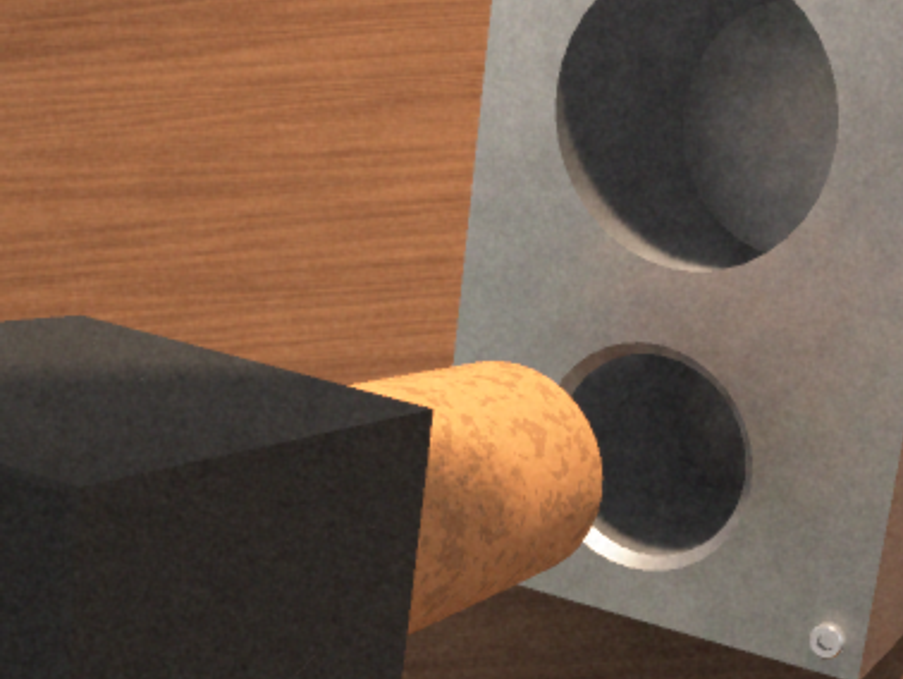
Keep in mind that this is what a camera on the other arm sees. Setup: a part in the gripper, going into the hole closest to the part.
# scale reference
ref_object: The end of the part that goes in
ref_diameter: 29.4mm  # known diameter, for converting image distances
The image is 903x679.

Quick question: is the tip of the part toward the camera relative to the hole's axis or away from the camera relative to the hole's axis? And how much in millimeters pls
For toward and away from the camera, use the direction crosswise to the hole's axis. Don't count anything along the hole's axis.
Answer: 8 mm away
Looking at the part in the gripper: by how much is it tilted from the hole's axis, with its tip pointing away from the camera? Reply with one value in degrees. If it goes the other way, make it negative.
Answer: 1
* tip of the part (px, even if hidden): (511, 467)
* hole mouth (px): (644, 458)
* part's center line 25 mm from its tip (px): (394, 504)
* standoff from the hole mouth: 21 mm
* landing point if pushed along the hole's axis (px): (589, 441)
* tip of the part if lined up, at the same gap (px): (571, 486)
